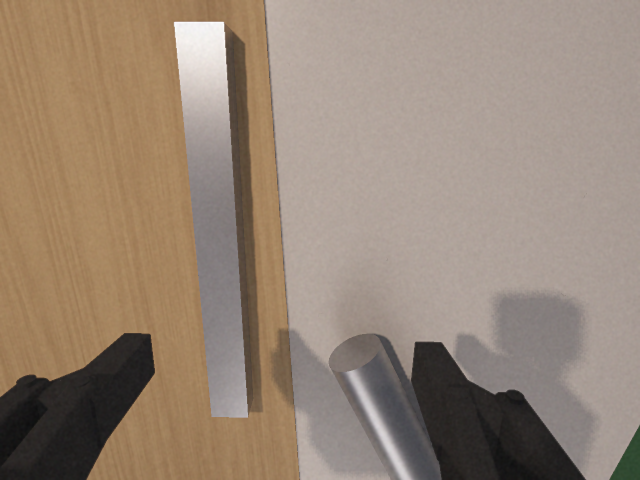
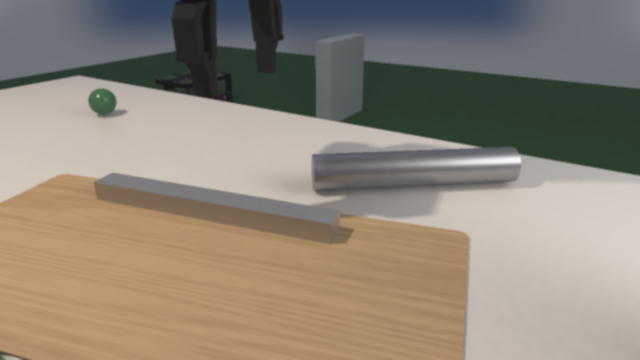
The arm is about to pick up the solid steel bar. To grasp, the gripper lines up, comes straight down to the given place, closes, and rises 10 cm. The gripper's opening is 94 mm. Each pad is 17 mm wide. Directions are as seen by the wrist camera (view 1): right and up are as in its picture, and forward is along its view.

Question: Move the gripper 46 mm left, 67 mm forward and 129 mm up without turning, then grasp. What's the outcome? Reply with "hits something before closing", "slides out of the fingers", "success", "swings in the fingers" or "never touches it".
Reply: swings in the fingers
